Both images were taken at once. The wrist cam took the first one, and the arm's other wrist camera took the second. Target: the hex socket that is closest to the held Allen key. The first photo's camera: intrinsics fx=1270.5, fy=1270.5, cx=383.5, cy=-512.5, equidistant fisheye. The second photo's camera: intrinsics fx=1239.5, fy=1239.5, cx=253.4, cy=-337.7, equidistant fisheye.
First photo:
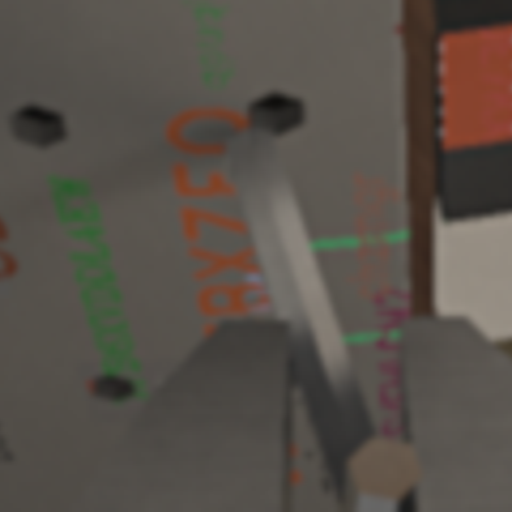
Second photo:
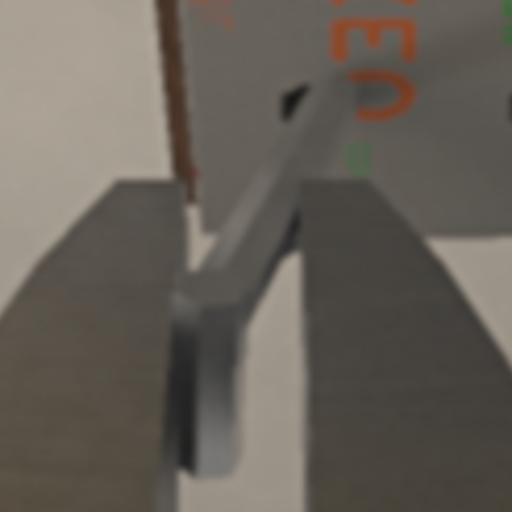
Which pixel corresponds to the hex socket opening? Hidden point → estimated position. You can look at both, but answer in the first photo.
(276, 114)
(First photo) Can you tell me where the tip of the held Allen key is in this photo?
(247, 139)
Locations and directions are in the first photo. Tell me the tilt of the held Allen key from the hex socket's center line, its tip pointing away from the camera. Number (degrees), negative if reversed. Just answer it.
-12
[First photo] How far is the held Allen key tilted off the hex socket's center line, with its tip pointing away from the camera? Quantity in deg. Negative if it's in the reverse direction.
-12
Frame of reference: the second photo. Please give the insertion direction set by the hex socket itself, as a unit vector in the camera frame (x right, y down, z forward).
[0.10, -0.30, 0.95]
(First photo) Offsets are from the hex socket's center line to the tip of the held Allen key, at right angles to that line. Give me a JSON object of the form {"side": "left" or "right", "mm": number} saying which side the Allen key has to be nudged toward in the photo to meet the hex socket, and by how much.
{"side": "right", "mm": 2.5}
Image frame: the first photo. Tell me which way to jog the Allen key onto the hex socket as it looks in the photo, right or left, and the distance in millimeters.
Right, 2.5 millimeters
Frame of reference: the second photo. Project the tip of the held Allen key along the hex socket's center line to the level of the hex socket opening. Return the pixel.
(337, 89)
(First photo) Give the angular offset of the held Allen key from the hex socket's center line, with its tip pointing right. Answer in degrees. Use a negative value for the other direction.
-10
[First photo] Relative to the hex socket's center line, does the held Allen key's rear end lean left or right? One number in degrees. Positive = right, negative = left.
10
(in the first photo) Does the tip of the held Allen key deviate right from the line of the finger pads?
no
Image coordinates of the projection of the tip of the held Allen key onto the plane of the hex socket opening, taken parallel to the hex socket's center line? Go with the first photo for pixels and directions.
(246, 134)
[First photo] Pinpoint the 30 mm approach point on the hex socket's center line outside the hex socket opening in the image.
(308, 414)
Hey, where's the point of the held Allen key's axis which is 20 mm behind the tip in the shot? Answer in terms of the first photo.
(314, 348)
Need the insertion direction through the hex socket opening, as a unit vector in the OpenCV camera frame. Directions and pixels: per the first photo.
[-0.13, -0.27, 0.96]
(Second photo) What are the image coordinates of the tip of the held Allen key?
(337, 94)
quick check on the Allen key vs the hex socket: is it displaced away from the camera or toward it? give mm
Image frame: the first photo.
away from the camera, 2.2 mm
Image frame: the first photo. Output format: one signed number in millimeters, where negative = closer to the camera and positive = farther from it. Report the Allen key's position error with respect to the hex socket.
2.2
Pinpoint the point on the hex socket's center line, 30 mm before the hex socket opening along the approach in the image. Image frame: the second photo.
(279, 371)
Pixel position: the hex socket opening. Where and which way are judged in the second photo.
(307, 108)
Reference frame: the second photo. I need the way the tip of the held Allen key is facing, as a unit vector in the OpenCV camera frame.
[0.28, -0.08, 0.96]
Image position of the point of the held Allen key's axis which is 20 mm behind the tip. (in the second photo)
(274, 206)
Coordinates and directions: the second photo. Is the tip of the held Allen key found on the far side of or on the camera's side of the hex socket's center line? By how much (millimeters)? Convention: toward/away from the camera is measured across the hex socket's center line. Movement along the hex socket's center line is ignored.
2.3 mm to the camera's side
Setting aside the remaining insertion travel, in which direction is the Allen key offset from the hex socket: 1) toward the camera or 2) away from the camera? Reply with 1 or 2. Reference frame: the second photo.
1
